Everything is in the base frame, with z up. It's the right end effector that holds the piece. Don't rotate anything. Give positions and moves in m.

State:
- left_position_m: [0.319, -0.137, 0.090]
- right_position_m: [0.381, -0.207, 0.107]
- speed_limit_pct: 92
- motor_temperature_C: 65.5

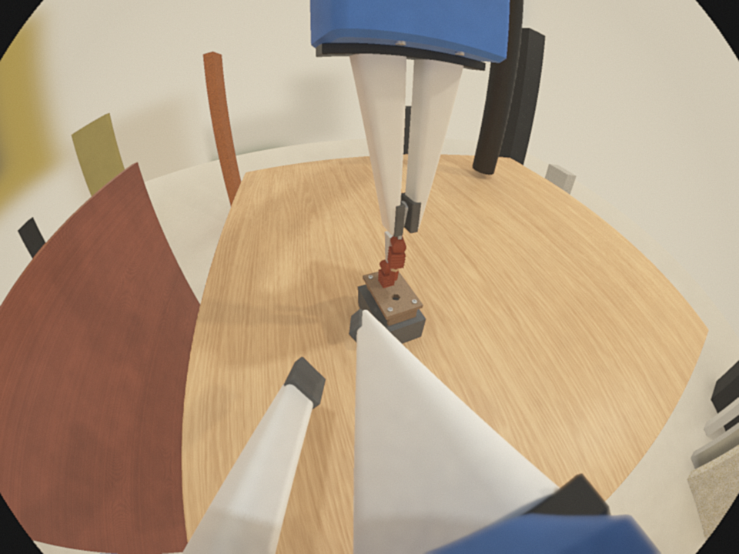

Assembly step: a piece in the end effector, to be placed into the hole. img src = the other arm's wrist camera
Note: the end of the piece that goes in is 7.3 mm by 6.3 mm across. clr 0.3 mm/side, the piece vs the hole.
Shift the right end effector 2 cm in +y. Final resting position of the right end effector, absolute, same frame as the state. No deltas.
[0.381, -0.187, 0.107]

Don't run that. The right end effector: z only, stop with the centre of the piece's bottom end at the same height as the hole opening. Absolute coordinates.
[0.381, -0.207, 0.090]

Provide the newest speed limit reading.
92%
